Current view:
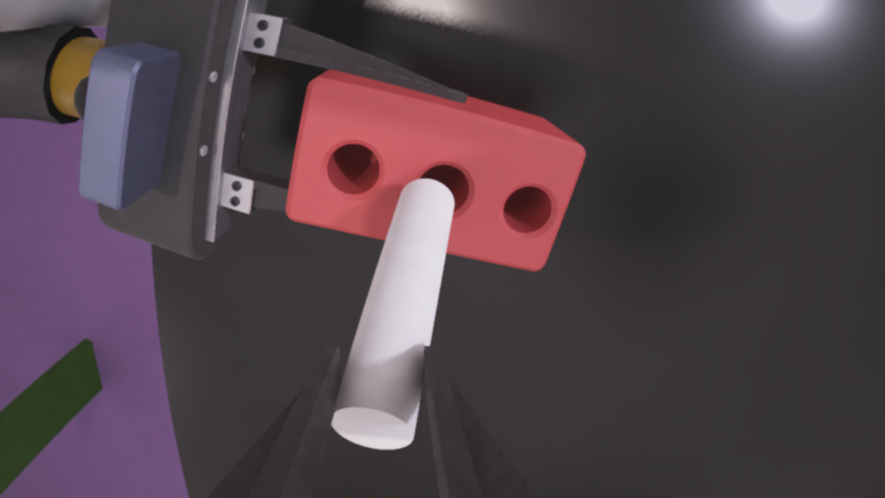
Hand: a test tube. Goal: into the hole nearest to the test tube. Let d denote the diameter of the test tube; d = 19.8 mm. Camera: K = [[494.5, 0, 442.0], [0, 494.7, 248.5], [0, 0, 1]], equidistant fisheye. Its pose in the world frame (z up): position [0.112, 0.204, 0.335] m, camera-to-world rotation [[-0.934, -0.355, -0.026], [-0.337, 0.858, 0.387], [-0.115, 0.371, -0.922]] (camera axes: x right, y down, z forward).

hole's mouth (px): [443, 191]
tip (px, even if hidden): [427, 200]
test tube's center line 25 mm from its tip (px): [416, 244]
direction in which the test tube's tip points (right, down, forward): [0.12, -0.64, 0.76]
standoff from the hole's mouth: 0.0111 m
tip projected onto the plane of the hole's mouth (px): [425, 190]
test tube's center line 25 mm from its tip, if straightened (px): [431, 227]
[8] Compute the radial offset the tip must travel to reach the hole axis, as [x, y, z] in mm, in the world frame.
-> [-6.5, -1.7, -1.4]
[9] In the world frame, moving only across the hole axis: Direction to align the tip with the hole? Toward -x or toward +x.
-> -x
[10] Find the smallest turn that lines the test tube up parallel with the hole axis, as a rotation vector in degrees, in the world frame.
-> [17, -6, 4]
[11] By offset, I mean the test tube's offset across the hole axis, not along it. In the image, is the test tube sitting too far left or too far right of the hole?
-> Left
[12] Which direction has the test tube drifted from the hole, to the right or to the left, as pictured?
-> It has drifted to the left.
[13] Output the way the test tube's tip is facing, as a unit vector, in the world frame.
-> [0.10, -0.30, -0.95]
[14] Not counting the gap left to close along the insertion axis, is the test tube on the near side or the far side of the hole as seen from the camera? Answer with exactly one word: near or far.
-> near
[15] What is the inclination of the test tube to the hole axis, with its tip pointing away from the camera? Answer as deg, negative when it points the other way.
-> -12
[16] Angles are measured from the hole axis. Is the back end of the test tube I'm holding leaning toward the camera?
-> No.
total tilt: 18 deg
